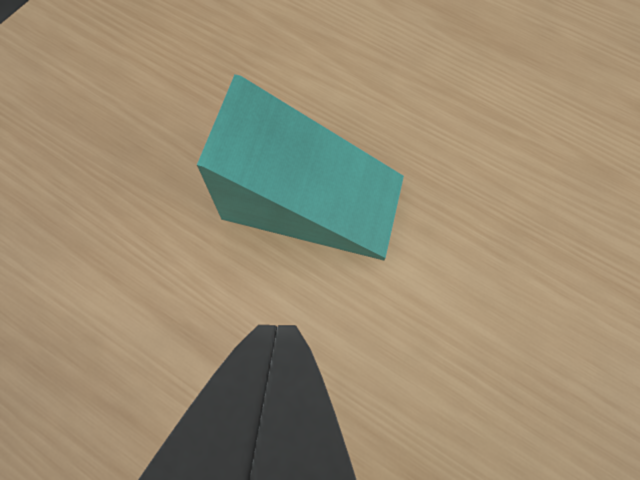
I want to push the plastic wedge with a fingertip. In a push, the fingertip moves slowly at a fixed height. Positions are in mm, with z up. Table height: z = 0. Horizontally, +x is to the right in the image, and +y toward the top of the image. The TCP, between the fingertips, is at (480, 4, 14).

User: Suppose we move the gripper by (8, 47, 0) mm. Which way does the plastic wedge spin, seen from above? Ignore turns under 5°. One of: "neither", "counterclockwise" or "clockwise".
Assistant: counterclockwise
